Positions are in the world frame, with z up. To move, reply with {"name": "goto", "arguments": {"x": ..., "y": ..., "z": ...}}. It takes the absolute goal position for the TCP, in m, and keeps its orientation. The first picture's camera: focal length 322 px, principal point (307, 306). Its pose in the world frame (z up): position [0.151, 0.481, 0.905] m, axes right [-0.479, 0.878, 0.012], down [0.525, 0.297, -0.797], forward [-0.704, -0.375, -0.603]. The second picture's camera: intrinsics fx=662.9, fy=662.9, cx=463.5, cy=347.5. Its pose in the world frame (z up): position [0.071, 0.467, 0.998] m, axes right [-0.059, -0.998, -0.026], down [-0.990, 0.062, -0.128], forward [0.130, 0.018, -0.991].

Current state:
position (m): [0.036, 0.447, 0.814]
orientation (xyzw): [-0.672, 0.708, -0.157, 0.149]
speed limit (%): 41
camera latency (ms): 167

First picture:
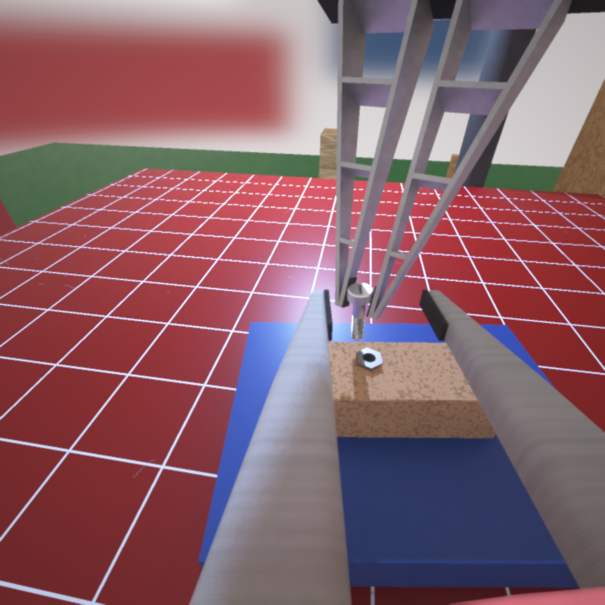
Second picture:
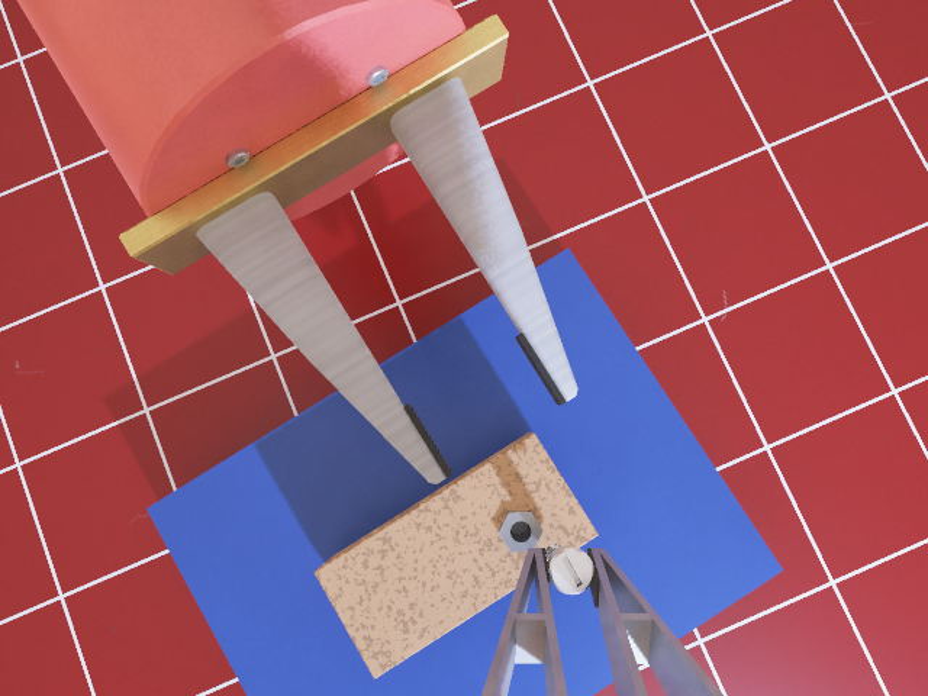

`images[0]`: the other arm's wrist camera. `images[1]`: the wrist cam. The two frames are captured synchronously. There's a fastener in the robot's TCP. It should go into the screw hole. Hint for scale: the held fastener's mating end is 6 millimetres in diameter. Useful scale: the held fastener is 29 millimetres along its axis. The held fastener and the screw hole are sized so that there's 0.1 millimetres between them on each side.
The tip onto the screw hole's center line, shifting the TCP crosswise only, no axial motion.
{"name": "goto", "arguments": {"x": 0.042, "y": 0.456, "z": 0.814}}

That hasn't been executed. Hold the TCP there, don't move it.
{"name": "goto", "arguments": {"x": 0.036, "y": 0.447, "z": 0.814}}

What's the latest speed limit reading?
41%
